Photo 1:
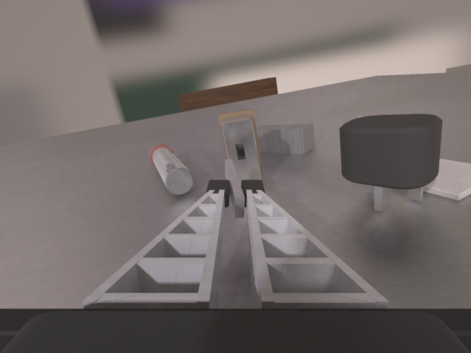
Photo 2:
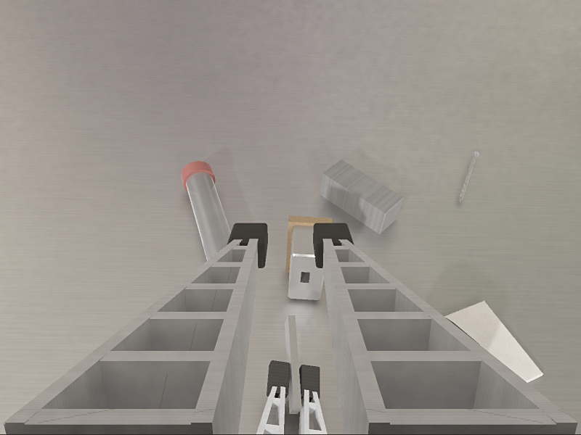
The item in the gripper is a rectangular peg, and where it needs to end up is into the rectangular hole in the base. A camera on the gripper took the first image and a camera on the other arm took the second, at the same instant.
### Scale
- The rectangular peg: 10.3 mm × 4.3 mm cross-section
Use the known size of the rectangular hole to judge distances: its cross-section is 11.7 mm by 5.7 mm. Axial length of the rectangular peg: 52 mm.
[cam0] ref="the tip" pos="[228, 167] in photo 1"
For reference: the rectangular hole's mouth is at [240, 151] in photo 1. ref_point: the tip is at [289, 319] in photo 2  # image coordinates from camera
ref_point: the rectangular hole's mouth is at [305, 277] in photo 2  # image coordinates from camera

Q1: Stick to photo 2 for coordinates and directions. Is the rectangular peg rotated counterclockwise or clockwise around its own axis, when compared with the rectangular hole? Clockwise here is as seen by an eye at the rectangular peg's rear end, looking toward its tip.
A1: Clockwise
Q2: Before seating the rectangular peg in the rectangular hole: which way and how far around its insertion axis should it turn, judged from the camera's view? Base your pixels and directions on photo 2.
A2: counterclockwise 10°
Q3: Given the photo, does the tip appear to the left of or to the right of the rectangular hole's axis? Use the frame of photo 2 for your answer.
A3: Left
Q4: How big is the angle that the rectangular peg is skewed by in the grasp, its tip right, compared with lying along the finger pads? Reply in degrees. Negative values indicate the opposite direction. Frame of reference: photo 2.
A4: -7
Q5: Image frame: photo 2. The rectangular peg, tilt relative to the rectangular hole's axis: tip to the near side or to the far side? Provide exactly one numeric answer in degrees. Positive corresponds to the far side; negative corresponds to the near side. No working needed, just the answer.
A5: -4
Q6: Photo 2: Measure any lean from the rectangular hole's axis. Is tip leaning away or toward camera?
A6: toward
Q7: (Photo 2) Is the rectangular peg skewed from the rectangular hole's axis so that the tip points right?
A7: No
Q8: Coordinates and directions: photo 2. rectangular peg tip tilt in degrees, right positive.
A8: -6
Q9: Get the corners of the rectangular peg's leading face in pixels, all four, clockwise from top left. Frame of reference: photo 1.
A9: [224, 159], [231, 159], [231, 174], [224, 174]
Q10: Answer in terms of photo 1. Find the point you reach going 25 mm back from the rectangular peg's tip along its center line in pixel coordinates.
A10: [232, 183]
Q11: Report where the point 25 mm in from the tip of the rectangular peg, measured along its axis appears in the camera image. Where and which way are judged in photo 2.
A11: [292, 360]
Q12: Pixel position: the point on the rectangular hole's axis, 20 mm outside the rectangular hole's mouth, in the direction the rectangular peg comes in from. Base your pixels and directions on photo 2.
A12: [304, 304]
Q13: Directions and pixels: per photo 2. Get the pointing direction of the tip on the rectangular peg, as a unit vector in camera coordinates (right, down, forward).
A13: [-0.06, -0.79, 0.61]
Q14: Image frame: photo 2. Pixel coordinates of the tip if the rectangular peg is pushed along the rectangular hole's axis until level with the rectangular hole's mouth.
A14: [292, 277]
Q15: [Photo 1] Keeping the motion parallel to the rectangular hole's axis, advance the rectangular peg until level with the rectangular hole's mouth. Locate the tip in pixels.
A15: [229, 154]
